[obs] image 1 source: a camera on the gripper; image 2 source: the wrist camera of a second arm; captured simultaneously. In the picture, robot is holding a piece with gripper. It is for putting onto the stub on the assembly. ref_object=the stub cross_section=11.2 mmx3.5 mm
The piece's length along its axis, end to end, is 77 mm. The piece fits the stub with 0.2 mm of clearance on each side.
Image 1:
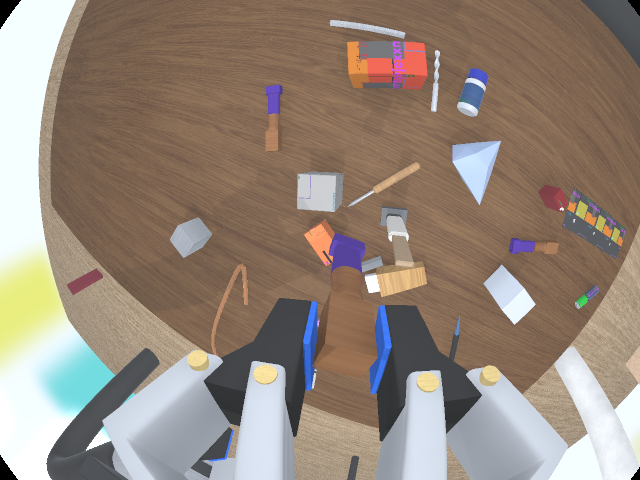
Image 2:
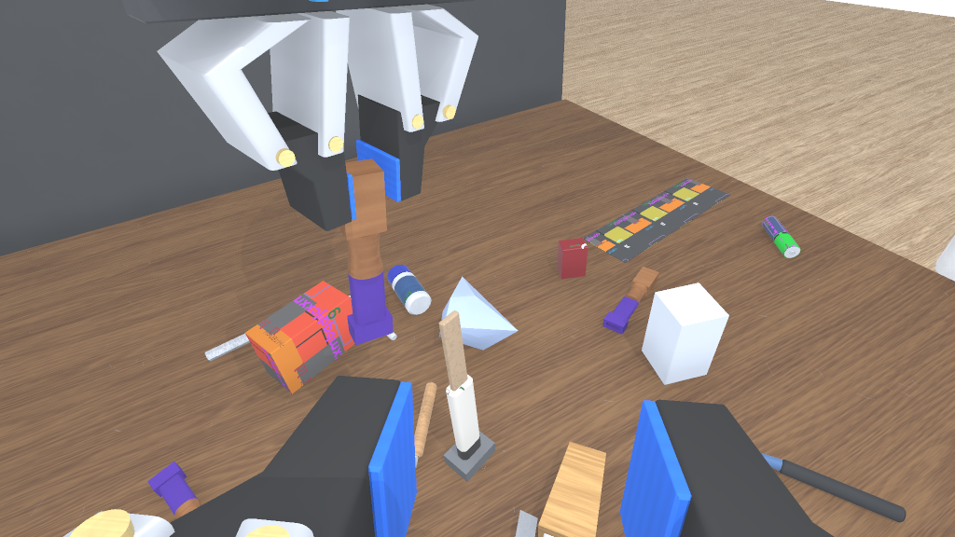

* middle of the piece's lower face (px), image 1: (347, 244)
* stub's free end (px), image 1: (404, 264)
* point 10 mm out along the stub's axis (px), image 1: (406, 271)
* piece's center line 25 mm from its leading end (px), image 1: (346, 268)
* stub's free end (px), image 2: (448, 316)
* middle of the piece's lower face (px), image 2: (371, 332)
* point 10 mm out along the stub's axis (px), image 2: (446, 301)
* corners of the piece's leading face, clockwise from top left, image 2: (348, 331), (385, 320), (393, 333), (355, 345)
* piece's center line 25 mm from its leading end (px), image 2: (367, 288)
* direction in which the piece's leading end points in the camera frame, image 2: [-0.07, 0.80, 0.60]
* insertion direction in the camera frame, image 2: [0.07, 0.77, 0.63]
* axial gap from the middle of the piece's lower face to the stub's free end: 1.02 cm
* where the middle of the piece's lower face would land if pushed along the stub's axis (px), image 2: (376, 348)
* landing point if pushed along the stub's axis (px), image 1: (349, 239)

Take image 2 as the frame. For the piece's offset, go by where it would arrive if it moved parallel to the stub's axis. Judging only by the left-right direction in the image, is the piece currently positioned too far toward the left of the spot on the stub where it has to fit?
Yes

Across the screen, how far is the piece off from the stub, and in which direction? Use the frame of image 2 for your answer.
35.4 mm to the left

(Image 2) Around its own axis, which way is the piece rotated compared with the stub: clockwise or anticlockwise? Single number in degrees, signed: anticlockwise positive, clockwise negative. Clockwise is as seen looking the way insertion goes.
-18

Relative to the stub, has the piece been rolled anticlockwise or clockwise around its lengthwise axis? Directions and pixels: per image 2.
clockwise

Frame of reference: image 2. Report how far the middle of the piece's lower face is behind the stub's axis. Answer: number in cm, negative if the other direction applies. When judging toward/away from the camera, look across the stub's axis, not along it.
-0.81

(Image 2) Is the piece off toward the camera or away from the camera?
toward the camera

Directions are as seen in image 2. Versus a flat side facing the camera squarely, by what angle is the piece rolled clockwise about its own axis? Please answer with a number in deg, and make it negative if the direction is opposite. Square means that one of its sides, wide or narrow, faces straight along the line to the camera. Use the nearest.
-17

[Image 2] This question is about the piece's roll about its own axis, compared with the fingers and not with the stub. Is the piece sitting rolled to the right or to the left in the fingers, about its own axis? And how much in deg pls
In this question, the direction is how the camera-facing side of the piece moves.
left, 18°
